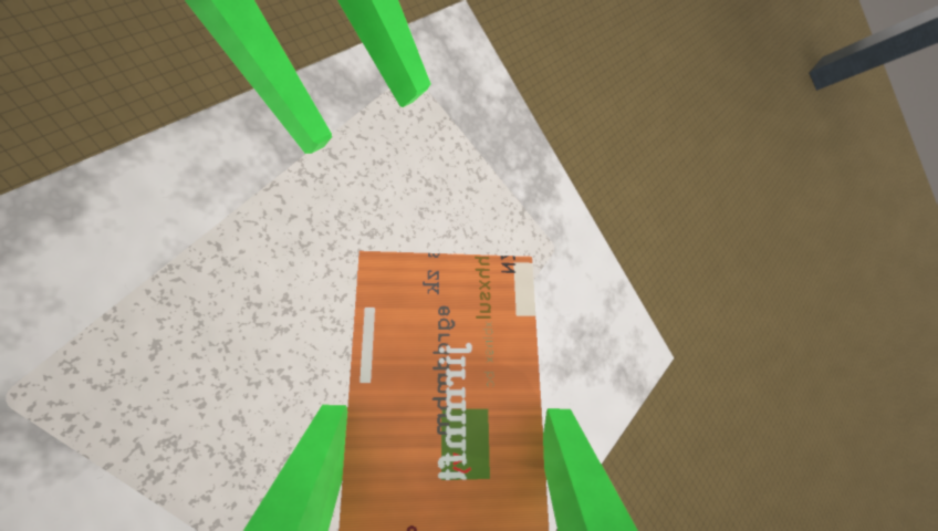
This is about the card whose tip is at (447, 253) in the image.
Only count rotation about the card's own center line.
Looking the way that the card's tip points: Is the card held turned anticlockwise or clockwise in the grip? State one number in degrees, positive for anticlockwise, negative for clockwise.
-5

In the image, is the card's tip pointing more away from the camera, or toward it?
Away
